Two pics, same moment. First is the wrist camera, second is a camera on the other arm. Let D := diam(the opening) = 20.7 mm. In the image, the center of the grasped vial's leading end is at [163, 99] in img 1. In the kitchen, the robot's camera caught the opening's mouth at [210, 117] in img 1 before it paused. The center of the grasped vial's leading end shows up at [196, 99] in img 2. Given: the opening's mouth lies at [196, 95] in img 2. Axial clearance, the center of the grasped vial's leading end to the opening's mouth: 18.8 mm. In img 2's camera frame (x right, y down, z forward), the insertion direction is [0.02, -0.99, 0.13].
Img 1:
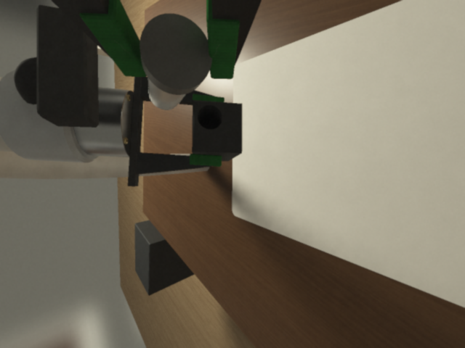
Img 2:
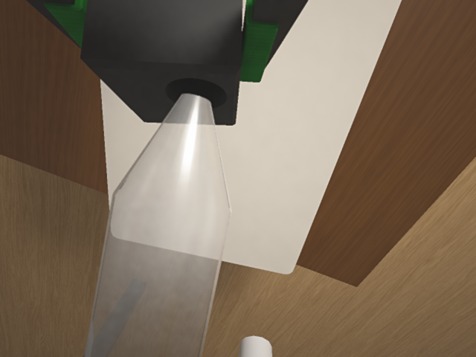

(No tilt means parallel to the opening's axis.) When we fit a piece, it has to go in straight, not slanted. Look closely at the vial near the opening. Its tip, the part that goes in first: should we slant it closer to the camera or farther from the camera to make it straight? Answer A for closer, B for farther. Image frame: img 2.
B
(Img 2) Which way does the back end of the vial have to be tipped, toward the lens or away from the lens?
Toward the lens
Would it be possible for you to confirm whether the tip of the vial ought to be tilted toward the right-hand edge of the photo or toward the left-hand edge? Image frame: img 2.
It ought to be tilted toward the left-hand edge.
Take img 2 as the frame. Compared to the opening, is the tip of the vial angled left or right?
Right.
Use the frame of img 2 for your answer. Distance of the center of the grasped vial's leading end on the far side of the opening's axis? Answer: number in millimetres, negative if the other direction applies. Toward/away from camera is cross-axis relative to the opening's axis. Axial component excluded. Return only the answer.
-35.0
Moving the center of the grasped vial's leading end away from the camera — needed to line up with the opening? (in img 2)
Yes
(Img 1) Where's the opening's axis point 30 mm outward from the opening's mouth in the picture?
[212, 104]
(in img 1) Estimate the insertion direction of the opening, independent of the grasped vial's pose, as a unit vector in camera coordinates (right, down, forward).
[-0.17, 0.03, 0.98]
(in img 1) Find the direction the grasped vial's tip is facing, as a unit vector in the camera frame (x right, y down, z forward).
[-0.36, -0.15, 0.92]
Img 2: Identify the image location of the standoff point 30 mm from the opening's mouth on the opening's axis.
[192, 183]
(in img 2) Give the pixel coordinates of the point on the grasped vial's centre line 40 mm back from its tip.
[154, 318]
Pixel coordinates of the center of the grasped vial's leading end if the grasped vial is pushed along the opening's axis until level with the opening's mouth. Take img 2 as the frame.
[200, 1]
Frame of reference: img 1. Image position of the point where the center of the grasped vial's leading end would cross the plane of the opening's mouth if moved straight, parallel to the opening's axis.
[167, 108]
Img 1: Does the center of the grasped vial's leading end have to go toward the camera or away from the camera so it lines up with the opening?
Toward
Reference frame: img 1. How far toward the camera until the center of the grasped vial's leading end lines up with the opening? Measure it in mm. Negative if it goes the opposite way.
9.1
